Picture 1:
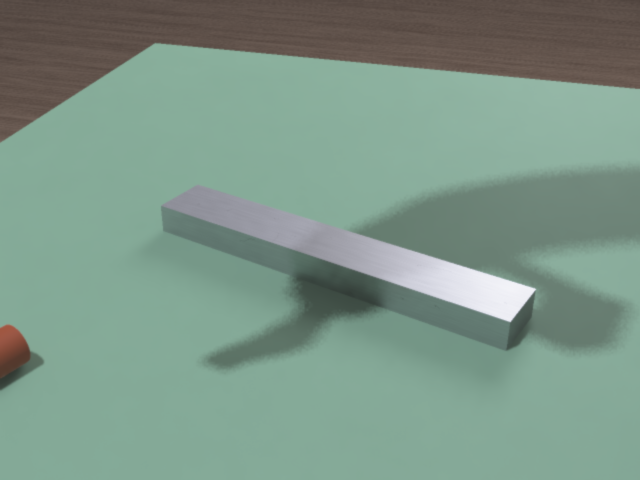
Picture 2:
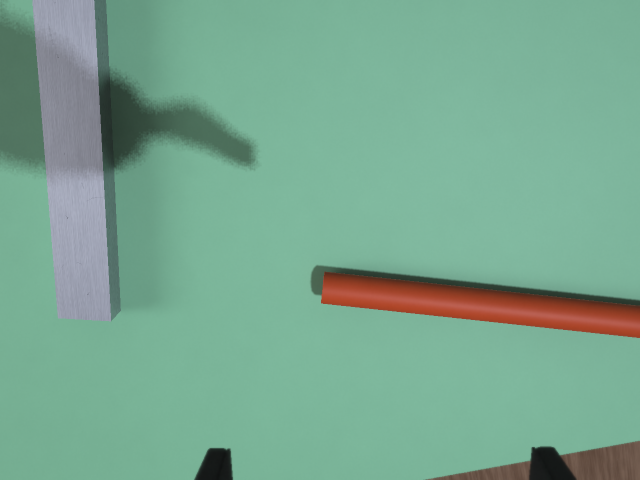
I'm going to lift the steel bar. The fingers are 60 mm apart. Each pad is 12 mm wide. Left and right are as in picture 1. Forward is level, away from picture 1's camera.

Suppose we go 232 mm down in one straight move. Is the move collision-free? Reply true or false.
false
